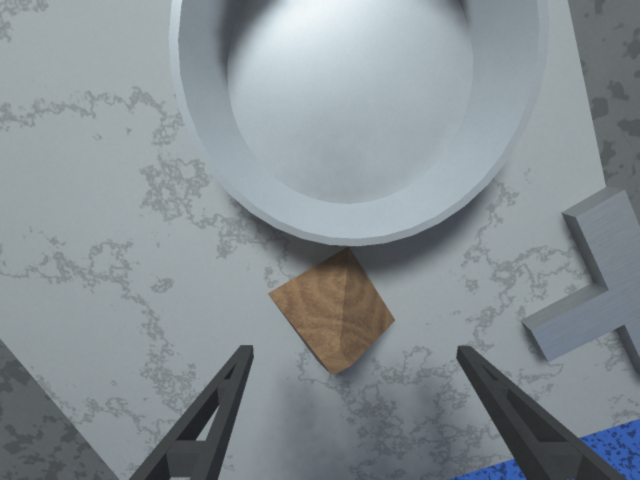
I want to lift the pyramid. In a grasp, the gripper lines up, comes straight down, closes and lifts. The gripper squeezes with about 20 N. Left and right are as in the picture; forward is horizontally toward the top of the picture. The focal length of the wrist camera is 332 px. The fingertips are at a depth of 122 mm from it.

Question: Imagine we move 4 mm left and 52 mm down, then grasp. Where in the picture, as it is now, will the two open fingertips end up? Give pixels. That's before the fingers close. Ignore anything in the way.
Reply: [266, 290] and [411, 290]

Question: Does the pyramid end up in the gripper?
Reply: No

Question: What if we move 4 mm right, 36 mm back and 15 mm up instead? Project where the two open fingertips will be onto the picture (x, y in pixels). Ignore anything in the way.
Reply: [263, 463] and [473, 464]

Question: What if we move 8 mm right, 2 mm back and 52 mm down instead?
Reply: [287, 292] and [432, 293]

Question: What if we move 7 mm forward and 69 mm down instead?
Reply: [276, 264] and [410, 265]

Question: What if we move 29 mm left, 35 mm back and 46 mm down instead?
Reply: [219, 354] and [360, 355]
